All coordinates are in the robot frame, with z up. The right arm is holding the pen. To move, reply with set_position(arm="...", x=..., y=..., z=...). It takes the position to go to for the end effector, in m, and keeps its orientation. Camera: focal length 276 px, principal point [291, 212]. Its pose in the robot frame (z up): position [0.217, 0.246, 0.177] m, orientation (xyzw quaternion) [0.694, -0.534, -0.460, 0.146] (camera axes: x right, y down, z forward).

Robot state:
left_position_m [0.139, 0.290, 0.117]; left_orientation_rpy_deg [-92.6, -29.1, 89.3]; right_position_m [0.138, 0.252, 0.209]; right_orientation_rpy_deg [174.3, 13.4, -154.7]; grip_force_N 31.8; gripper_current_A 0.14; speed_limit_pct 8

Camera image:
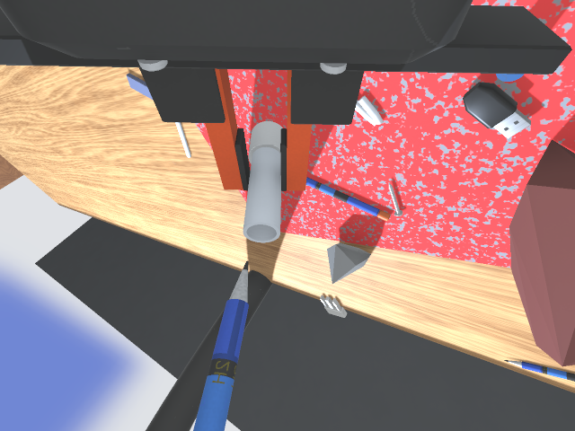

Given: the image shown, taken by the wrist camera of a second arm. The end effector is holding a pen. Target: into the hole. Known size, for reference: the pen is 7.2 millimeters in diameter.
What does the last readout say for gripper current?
0.14 A
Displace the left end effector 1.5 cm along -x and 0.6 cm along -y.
set_position(arm="left", x=0.124, y=0.284, z=0.117)
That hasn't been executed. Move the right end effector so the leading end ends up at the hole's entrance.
set_position(arm="right", x=0.151, y=0.249, z=0.203)
